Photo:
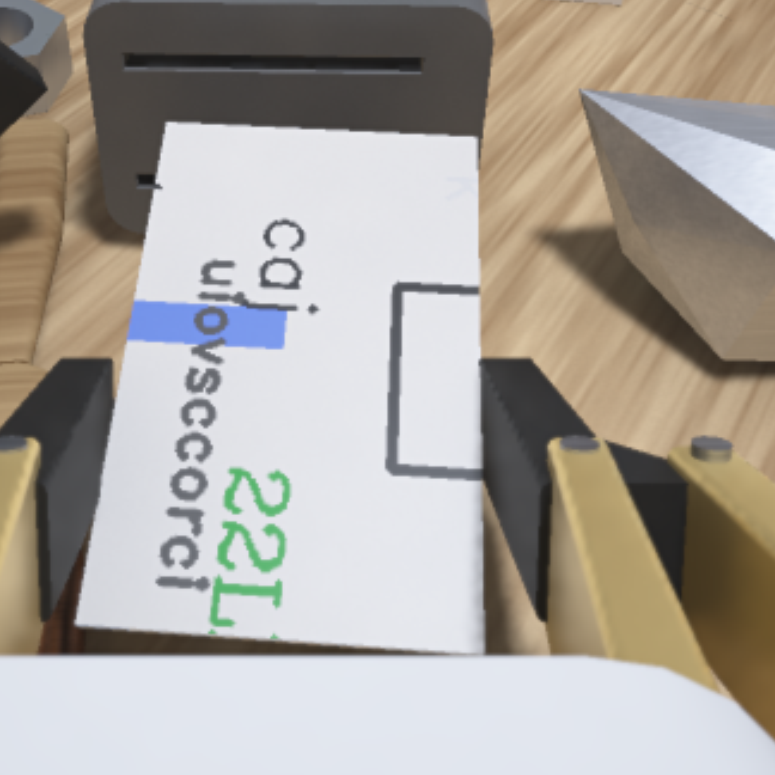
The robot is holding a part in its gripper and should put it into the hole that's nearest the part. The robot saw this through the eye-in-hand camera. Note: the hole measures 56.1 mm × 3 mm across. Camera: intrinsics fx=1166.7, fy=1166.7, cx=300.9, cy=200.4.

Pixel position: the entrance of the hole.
[272, 63]

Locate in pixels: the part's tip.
[320, 130]

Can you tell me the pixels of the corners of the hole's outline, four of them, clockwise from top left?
[123, 55], [421, 59], [420, 72], [124, 68]

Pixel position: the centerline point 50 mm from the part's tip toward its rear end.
[298, 392]

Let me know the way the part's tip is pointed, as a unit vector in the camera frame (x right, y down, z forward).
[0.08, -0.82, 0.57]

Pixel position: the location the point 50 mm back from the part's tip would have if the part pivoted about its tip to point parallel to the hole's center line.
[314, 337]

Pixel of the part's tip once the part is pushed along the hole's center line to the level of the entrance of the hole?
[322, 64]

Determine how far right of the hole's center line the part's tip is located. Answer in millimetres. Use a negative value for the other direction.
10

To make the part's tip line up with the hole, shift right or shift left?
Left

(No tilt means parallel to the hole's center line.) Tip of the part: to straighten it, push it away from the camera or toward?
Away

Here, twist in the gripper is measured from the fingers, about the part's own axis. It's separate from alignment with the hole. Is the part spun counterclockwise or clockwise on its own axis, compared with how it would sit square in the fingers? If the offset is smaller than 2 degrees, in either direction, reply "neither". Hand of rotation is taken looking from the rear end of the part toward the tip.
neither

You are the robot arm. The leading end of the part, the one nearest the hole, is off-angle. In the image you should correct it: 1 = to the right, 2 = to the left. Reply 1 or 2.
2
